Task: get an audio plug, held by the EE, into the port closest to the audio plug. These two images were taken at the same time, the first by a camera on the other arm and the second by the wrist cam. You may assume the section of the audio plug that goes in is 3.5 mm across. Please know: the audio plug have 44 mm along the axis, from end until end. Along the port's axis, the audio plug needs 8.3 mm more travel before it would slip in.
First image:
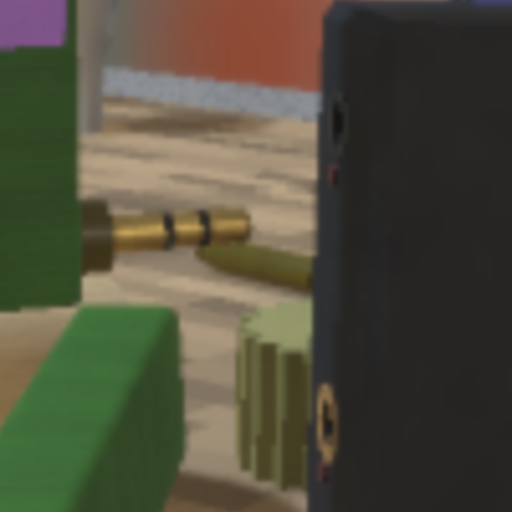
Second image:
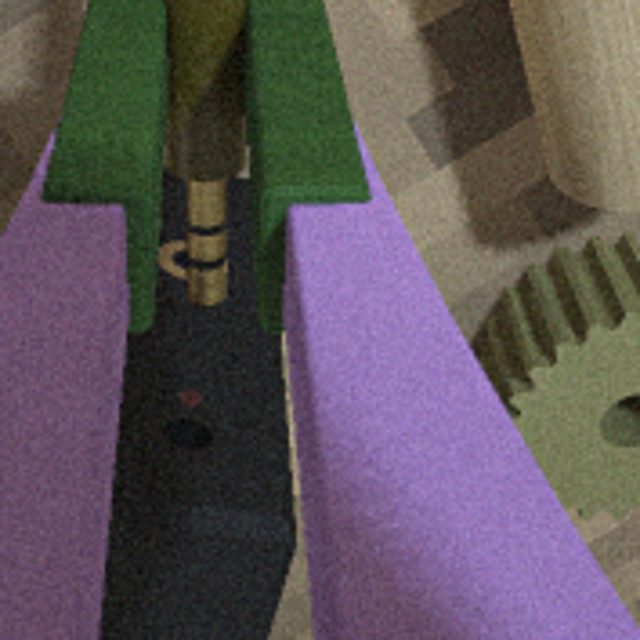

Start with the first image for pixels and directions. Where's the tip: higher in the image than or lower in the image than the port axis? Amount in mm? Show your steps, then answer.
Tip at (247, 224), port at (337, 123)
Gap along the axis ≈ 8.3 mm
Pushed straight in, it lands at (333, 223)
Its miss has a component of 100.4 px toward the bottom of the picture
Scale that way ≈ 10.61 px/mm
Offset = 100.4 / 10.61 = 9.5 mm
Final answer: lower, 9.5 mm
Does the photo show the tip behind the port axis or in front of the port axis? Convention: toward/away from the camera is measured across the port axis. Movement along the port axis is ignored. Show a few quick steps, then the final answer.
The first image: tip at (247, 224), port at (337, 123)
The second image: tip at (206, 300), port at (188, 433)
Let g be the gap along the axis, d the offset away from the first image's camera, and s the offset downward in the first image
s ≈ 9.5 mm
In the first image it looks 8.4 mm out along the axis: 0.97 g + 0.23 d - 0.01 s = 8.4
In the second image it looks -1.1 mm across the axis (right is positive): 0.96 d - 0.29 s = -1.1
Solving: g = 8.3 mm, d = 1.7 mm
Final answer: behind
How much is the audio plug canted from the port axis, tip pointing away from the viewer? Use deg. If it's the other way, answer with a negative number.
10
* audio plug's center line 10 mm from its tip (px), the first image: (146, 232)
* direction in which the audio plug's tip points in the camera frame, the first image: [0.88, -0.06, 0.47]
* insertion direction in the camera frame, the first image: [0.95, 0.00, 0.32]
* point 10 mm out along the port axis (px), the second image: (208, 345)
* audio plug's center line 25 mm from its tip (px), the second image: (206, 47)
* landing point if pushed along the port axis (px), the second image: (190, 370)
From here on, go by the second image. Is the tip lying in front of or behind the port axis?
behind
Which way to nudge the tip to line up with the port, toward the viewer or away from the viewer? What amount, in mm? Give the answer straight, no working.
toward, 9.6 mm
